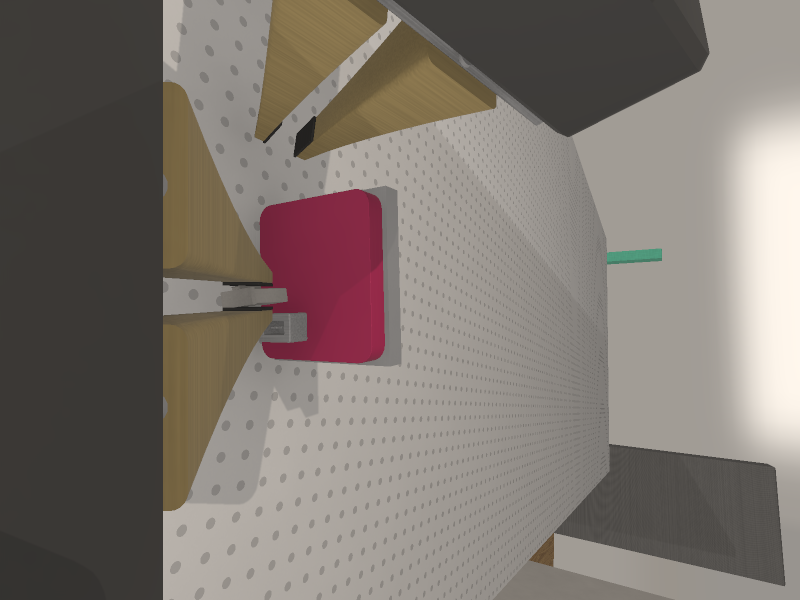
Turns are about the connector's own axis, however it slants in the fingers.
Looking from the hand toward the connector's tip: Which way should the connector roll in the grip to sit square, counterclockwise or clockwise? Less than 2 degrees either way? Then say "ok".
Clockwise
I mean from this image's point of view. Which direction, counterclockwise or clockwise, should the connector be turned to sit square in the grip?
Clockwise
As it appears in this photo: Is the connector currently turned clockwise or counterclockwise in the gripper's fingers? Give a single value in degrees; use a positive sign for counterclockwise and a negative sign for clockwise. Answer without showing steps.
8
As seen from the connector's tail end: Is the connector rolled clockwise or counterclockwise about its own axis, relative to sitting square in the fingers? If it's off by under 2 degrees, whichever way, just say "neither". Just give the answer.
Counterclockwise
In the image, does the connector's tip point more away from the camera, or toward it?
Away
